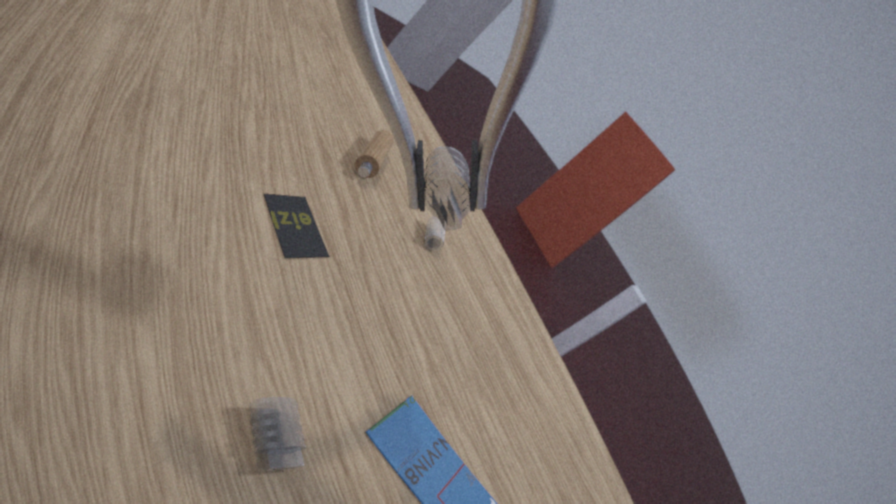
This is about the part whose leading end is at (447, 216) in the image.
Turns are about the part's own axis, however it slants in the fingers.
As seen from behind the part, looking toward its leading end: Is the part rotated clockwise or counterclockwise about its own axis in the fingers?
Clockwise
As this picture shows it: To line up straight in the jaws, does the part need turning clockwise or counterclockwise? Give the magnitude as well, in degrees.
18 deg clockwise
